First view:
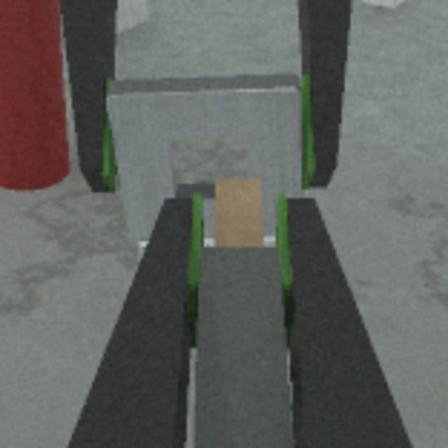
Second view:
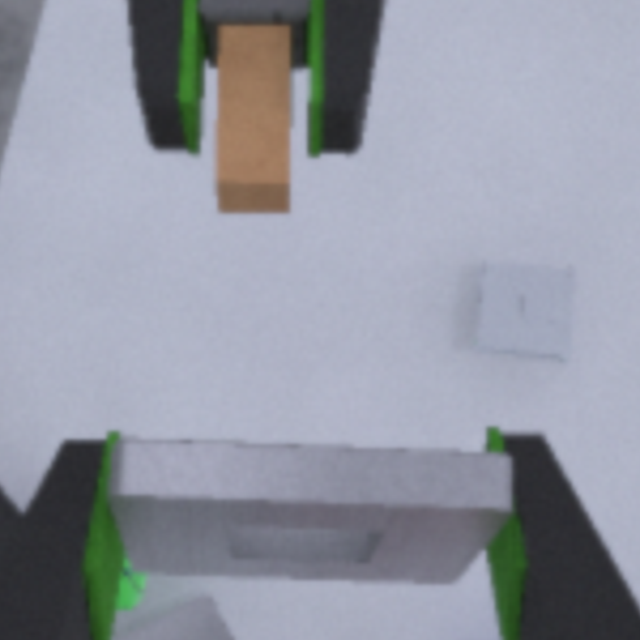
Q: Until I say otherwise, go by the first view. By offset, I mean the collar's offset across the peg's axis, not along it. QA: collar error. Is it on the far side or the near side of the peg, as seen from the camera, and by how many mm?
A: Far side, 12.7 mm

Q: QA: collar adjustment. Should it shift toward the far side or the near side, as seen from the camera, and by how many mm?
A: Near side, 12.7 mm

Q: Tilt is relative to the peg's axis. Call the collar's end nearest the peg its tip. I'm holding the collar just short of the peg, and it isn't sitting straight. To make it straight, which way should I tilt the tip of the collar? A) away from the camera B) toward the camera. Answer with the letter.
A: B

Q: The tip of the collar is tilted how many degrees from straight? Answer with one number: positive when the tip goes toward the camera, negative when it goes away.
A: -2°

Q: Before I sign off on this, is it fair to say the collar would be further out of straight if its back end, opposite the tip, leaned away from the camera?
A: No

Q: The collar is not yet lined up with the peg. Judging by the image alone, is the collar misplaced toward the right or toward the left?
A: Toward the left

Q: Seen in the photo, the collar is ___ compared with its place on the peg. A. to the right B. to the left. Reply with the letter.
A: B

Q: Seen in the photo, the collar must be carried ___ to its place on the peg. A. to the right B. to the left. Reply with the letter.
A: A
